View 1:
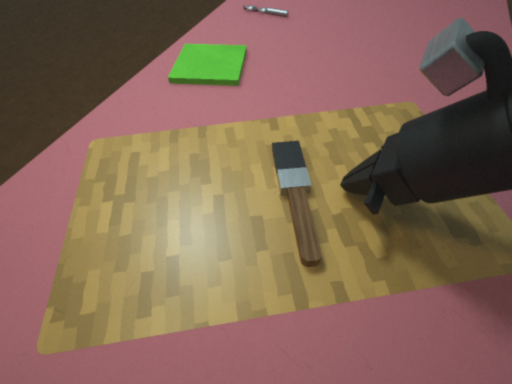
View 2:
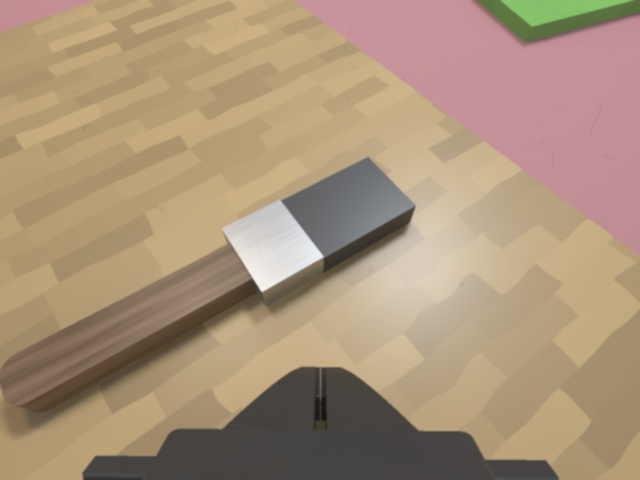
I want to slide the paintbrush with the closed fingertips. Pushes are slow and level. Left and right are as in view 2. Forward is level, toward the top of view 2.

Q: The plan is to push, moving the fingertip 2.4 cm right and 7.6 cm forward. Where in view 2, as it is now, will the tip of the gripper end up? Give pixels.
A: [377, 193]

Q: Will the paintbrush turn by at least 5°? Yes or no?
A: Yes
